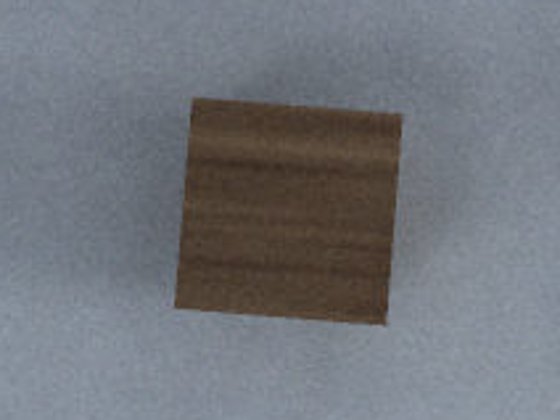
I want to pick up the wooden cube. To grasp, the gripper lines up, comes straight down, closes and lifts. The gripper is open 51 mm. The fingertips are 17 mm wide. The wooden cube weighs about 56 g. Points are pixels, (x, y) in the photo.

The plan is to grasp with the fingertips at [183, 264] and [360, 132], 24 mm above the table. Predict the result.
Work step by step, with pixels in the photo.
Way in: a finger hits the wooden cube at [384, 151].
Answer: A finger hits the wooden cube on the way in.
